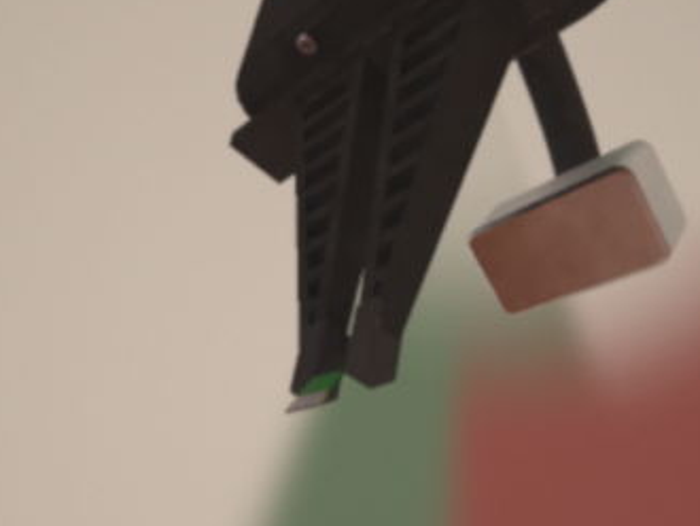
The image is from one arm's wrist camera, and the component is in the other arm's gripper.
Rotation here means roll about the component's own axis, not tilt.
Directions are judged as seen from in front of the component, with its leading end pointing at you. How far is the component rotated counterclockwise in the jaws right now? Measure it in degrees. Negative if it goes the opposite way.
-4.5
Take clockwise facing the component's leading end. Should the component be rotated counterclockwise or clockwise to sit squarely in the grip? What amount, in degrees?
Counterclockwise, 4.5 degrees
